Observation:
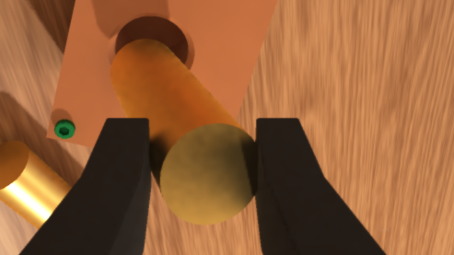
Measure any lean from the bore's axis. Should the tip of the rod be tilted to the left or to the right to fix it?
The tip should be tilted to the right.
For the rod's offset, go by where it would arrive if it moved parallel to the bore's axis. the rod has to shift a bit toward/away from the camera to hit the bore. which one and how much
toward, 5.1 mm
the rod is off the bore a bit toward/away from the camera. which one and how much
away, 5.1 mm
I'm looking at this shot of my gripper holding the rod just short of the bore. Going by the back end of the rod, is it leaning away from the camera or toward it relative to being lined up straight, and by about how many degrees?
Toward the camera, 16°
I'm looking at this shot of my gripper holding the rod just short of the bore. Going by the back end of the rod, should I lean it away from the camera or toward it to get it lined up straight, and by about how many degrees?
Away from the camera, 16°
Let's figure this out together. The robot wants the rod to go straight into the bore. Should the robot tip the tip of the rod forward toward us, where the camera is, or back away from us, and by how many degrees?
Forward toward us, 16 degrees.
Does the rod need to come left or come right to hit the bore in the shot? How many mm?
Right, 1.1 mm
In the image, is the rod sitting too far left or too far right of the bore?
Left
